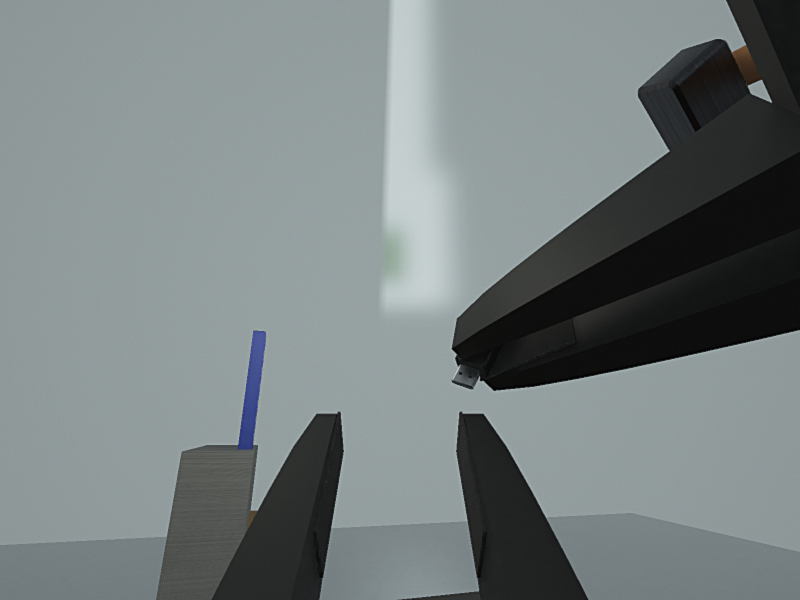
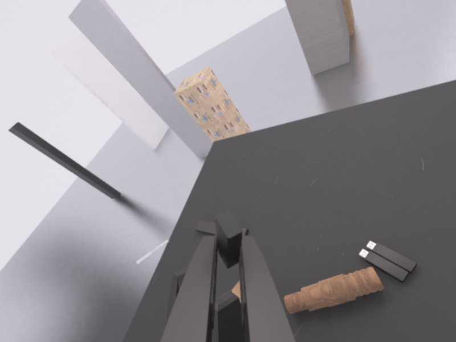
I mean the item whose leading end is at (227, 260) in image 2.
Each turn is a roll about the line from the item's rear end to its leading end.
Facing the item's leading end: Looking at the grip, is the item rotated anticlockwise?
No
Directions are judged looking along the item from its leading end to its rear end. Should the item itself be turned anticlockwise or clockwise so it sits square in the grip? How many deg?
Anticlockwise, 29.5°
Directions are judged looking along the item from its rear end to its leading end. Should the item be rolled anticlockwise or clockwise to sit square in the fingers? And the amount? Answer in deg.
Clockwise, 29.5°
